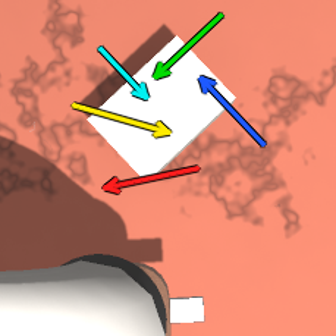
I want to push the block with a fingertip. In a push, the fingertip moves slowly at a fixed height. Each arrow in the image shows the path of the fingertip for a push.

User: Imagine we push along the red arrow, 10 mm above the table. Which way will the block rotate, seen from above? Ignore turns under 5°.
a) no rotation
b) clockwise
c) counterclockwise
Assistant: b
